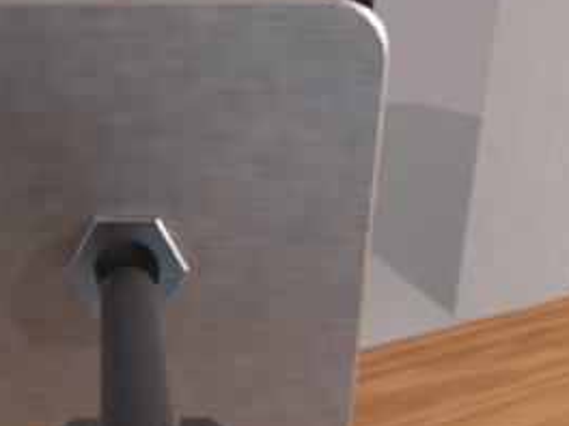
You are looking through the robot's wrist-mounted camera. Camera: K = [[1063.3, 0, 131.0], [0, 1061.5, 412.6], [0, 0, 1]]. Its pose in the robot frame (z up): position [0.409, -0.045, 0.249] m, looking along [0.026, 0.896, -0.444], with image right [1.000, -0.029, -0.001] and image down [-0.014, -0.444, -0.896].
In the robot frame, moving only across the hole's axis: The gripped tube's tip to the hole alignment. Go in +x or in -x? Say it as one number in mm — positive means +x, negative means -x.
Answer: -0.1
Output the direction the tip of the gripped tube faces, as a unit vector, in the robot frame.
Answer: [0.00, 1.00, 0.00]
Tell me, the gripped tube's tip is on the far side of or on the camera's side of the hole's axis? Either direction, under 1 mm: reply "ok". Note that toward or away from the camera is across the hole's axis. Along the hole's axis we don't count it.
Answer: far side
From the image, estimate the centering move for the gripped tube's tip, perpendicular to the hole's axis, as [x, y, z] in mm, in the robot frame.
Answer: [-0.1, 0.0, 2.8]
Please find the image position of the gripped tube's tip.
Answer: [128, 293]
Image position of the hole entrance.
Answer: [126, 271]
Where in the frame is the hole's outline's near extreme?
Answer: [124, 239]
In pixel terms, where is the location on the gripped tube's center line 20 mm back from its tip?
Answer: [131, 339]
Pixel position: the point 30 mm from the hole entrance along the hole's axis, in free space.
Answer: [132, 339]
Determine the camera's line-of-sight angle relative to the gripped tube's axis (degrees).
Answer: 20°
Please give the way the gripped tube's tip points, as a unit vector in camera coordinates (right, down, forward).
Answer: [-0.03, -0.44, 0.90]
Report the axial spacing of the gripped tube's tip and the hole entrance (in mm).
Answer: 3.2 mm
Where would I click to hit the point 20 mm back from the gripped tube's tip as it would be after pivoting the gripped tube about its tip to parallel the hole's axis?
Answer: [131, 339]
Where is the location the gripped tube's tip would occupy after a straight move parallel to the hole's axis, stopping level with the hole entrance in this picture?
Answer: [127, 287]
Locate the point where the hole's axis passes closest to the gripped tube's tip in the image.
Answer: [127, 278]
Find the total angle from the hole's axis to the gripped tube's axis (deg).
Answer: 0°
